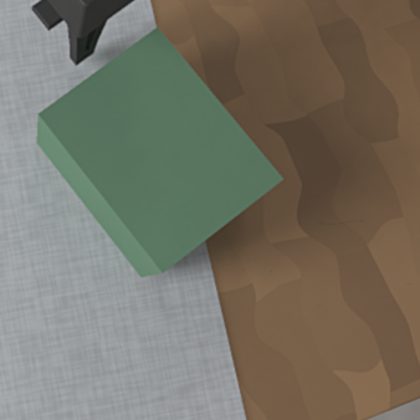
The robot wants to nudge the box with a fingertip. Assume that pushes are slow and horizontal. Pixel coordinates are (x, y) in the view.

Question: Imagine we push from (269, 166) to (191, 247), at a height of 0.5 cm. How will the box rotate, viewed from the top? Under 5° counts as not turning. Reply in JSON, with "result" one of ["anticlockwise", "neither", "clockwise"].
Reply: {"result": "clockwise"}
